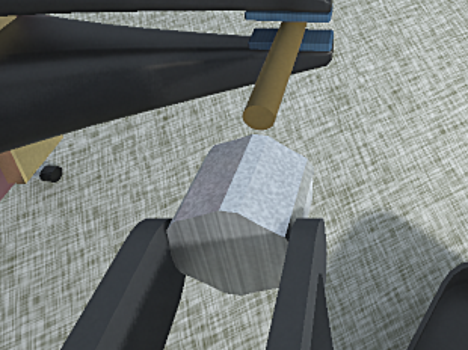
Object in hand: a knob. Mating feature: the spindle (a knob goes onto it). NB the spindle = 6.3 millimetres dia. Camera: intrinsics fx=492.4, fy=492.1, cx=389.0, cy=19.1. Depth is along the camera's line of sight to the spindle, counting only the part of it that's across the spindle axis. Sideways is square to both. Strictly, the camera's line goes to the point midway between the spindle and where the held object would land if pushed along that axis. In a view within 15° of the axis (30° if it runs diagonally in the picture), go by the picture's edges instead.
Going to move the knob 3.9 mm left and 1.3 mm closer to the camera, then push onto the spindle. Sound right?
No. Tilt the knob's back end 2° right, pivoting on its leading end. Then make that move, and push it straight on.

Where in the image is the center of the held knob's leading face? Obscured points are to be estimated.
[261, 175]

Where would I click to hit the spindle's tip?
[258, 118]

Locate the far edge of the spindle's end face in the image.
[254, 129]

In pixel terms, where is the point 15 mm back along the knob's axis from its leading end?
[231, 253]

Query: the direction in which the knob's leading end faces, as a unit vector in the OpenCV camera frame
[0.07, -0.50, 0.87]

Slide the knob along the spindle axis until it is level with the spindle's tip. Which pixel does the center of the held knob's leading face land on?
[276, 128]
